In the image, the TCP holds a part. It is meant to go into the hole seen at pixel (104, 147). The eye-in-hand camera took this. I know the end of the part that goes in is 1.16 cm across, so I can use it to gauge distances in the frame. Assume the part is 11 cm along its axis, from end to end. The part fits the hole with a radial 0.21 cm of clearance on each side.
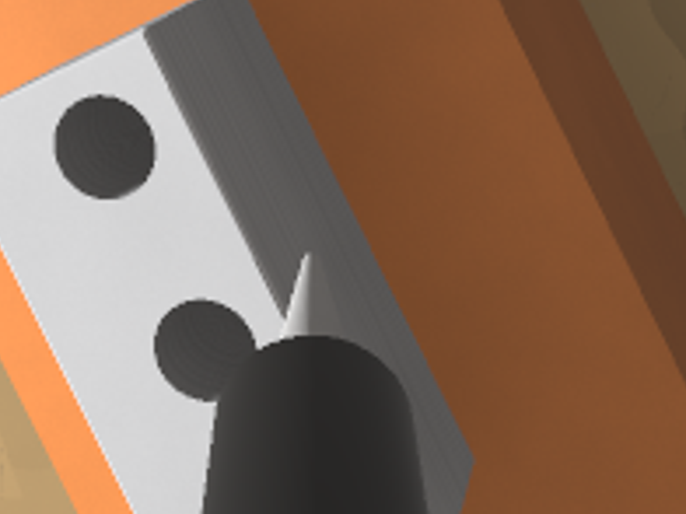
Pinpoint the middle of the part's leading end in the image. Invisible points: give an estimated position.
(311,261)

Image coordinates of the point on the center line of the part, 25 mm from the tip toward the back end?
(312,326)

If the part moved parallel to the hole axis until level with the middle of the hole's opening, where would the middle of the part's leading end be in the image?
(330,233)

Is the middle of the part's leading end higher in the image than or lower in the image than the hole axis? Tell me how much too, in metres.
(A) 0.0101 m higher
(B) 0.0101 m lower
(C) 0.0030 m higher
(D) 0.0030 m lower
B

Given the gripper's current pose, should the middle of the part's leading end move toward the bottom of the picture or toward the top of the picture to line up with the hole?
Up
